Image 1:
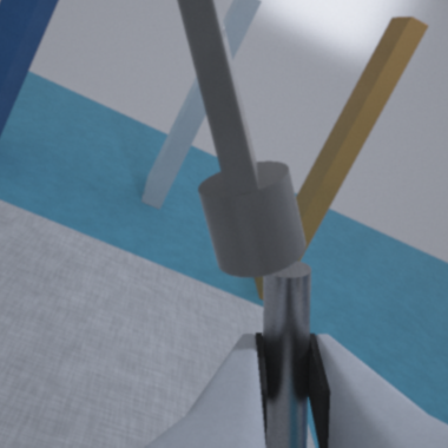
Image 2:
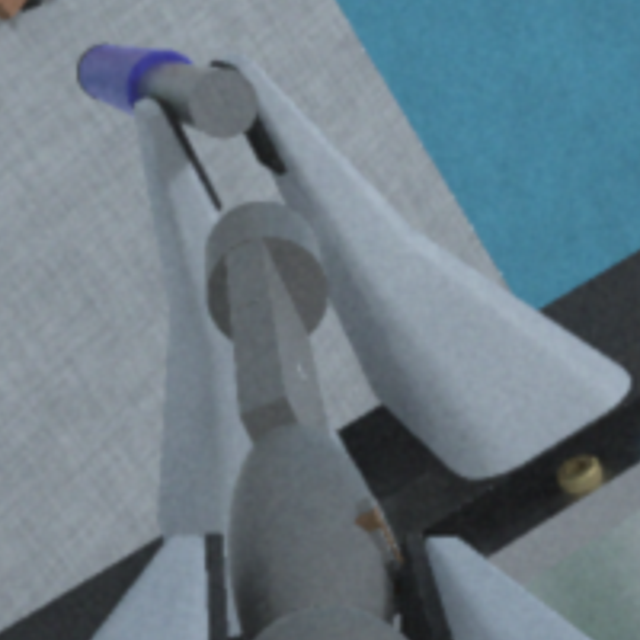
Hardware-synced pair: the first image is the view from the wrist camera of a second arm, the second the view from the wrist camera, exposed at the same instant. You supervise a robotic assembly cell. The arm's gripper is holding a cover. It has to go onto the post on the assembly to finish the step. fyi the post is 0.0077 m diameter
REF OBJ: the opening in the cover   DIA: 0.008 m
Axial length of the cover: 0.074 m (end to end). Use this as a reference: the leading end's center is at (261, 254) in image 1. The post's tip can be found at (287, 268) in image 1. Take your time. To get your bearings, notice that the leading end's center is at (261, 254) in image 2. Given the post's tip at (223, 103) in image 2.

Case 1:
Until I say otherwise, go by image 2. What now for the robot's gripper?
Swing the cover's tail end 9 degrees to the right and 12 degrees toward the top of the picture, pivoting on its leading end. Shift the cover 2.4 mm to the left and 15.3 mm toward the top of the picture. Then slide it straight on.
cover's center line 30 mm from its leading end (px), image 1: (206, 27)
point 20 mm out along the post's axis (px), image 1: (289, 146)
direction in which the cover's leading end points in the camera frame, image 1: [0.23, 0.95, 0.22]
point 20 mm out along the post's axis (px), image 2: (264, 114)
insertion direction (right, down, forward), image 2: [-0.17, 0.02, 0.99]
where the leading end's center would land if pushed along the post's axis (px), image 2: (245, 242)
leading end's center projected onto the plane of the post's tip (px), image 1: (261, 310)
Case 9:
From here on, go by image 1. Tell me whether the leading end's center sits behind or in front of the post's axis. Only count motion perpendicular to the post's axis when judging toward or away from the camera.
in front
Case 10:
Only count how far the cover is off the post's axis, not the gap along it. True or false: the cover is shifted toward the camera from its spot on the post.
True
